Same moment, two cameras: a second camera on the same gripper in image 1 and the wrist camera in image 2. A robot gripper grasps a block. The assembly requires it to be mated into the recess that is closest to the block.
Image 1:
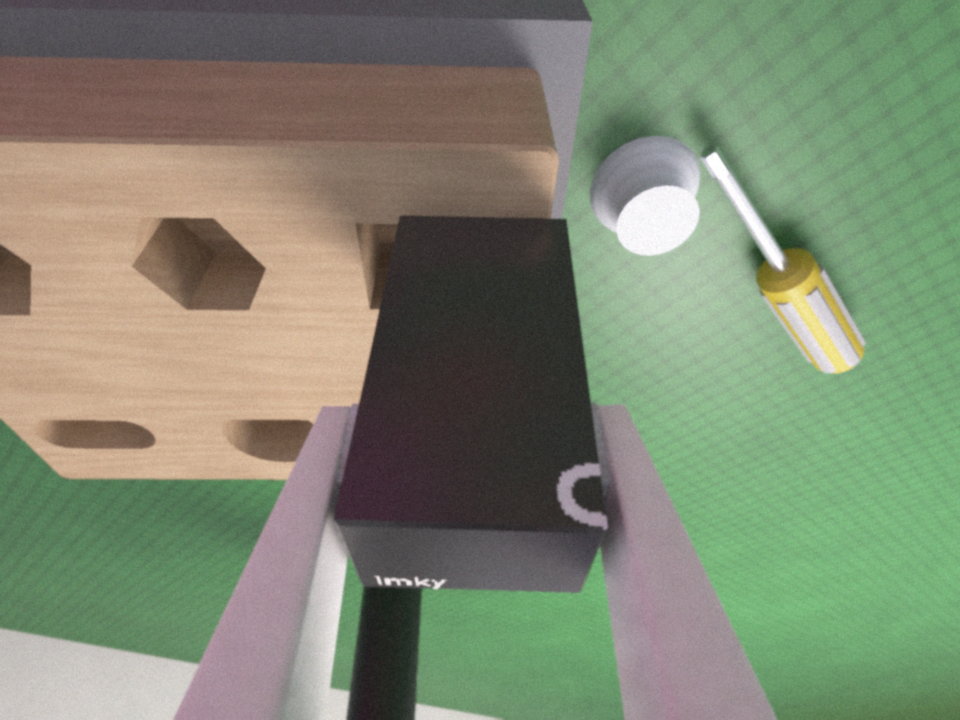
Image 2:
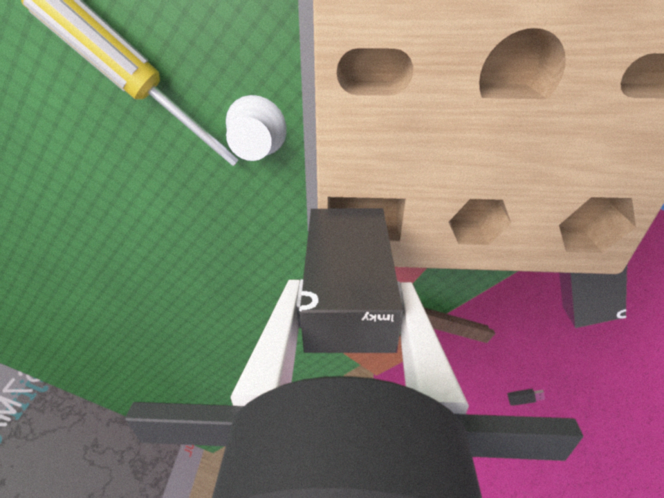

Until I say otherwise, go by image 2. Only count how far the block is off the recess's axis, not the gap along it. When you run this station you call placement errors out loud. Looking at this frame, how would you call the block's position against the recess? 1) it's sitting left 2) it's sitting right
1
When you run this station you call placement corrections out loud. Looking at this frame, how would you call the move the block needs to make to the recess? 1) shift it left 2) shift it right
2
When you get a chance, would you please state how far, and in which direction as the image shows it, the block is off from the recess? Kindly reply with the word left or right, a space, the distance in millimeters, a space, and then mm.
left 9.6 mm
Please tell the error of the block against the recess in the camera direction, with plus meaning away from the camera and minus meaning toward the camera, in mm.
+4.1 mm
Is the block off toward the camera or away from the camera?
away from the camera
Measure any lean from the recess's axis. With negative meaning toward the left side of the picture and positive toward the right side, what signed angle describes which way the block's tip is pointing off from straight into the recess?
-2.2°
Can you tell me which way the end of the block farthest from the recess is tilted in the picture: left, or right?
Right
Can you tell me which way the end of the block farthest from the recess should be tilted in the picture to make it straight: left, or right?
Left
